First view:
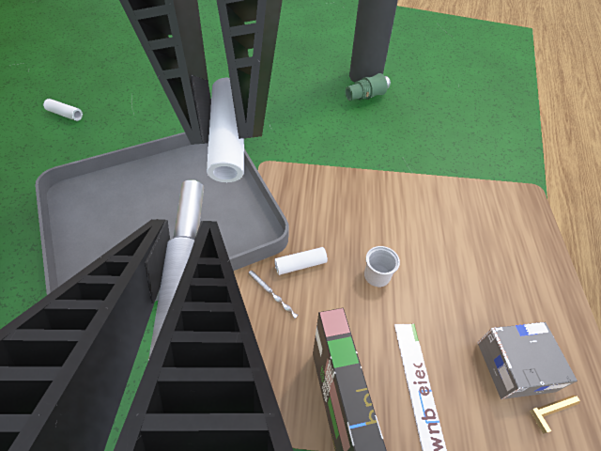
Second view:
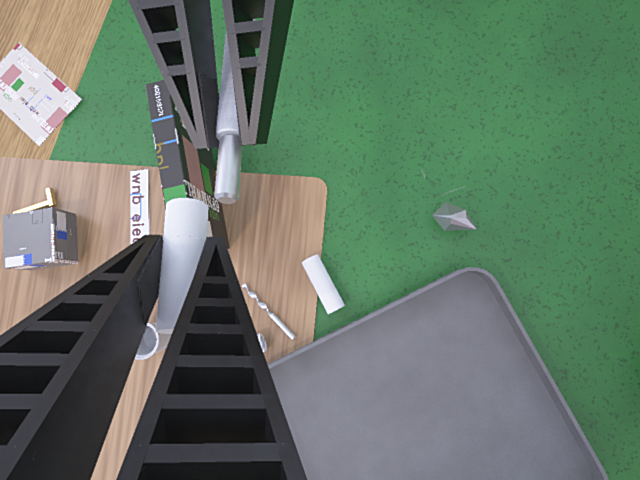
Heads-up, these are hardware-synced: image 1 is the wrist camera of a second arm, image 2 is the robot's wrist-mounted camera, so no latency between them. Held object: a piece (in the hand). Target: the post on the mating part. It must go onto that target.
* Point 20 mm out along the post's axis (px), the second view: [221, 254]
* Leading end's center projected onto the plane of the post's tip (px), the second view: [188, 198]
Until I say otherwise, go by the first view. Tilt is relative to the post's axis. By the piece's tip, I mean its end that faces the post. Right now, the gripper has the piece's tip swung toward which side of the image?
Right
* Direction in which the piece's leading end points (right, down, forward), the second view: [-0.04, -0.94, 0.33]
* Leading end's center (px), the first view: [225, 173]
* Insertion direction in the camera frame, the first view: [0.00, 0.89, -0.45]
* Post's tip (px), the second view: [226, 200]
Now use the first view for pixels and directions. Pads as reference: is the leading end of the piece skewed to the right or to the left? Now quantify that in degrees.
Right, 3°
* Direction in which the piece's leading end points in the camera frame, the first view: [0.05, 0.90, -0.44]
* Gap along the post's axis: 3.1 mm
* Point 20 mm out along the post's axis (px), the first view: [199, 142]
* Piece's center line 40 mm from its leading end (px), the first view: [228, 95]
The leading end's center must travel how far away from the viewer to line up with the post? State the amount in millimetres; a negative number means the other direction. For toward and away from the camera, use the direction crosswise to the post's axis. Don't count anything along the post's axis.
+6.1
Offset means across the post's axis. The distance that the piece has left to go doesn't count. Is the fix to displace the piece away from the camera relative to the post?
Yes
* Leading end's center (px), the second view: [187, 206]
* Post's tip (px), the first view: [193, 183]
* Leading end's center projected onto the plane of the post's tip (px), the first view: [224, 179]
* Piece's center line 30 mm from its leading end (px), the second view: [181, 290]
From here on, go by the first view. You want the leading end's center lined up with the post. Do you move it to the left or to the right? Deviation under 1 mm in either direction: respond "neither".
Left
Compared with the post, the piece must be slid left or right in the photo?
Left
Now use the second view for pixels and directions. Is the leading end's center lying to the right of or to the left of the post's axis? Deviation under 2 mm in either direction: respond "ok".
Left
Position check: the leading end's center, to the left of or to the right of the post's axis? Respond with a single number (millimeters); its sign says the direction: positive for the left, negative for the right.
+12.8
